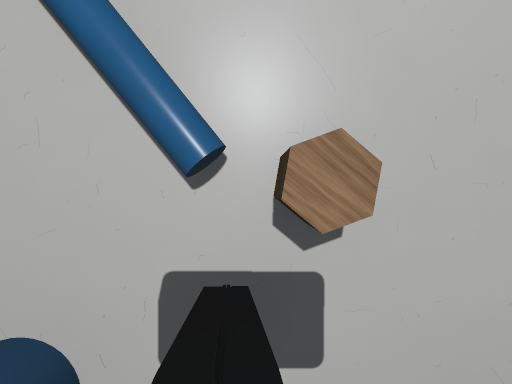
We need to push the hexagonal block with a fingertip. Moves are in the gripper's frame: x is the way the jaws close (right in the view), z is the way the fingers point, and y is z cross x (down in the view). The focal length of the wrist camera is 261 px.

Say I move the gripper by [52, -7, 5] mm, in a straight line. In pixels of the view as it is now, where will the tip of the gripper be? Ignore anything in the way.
[354, 272]

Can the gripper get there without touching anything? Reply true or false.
true
